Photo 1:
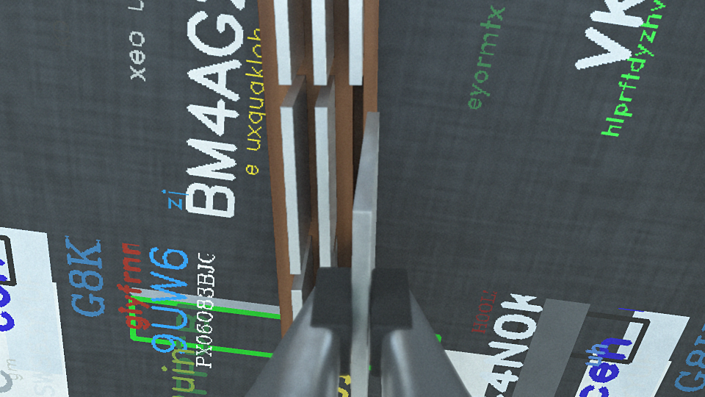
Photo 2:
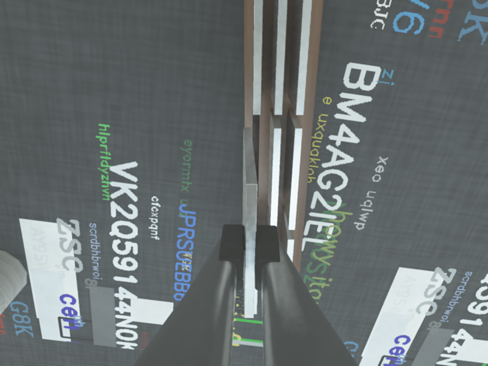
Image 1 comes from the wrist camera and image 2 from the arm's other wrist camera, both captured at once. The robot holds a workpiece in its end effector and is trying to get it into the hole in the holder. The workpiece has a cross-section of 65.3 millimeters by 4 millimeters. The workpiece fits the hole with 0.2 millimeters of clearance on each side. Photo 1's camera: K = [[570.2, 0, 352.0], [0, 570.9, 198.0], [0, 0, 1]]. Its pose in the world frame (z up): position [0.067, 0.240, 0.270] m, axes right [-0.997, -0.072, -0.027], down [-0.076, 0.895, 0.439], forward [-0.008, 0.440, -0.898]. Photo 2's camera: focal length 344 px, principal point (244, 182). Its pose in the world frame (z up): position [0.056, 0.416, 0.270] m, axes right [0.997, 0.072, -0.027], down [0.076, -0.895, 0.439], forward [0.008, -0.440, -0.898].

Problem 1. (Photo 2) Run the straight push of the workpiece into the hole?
Not yet. Tilt the workpiece's rear end 2° left, pivoting on its leading end. Shift the workpiece 5 mm right and 1 mm away from the camera. Then push it straight in.

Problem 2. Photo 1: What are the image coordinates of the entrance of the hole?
(357, 153)

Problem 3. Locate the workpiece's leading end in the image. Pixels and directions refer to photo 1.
(371, 201)

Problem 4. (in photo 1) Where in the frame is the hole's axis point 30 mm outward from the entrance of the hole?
(356, 183)

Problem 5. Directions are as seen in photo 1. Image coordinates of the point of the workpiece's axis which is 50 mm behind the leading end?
(363, 283)

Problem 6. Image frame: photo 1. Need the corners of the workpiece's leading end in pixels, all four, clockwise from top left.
(367, 111), (379, 111), (374, 279), (363, 278)

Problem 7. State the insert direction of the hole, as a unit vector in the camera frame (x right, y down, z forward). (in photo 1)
[0.03, -0.44, 0.90]

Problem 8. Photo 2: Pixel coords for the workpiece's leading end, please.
(246, 181)

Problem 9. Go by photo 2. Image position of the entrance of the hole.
(255, 155)

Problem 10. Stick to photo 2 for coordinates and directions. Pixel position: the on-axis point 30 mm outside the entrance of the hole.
(255, 173)

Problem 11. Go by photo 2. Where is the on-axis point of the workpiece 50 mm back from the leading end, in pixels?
(248, 229)

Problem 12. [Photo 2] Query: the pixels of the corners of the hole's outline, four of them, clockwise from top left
(252, 108), (259, 108), (258, 197), (252, 197)

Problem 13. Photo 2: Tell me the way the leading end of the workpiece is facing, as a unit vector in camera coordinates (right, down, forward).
[-0.01, -0.43, 0.90]

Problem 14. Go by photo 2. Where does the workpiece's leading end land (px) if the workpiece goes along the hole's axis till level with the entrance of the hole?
(247, 154)

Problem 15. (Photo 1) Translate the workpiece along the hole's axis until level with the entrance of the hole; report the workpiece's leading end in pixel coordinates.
(370, 155)

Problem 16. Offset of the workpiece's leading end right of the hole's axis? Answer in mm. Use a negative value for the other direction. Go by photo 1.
5

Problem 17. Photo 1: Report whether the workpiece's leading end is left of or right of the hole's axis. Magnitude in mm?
right, 5 mm
